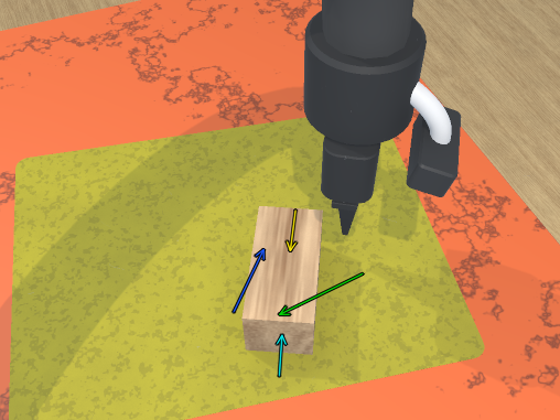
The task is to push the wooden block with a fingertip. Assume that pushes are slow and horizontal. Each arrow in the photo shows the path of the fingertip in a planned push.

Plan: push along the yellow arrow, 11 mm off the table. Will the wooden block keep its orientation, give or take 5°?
Yes.
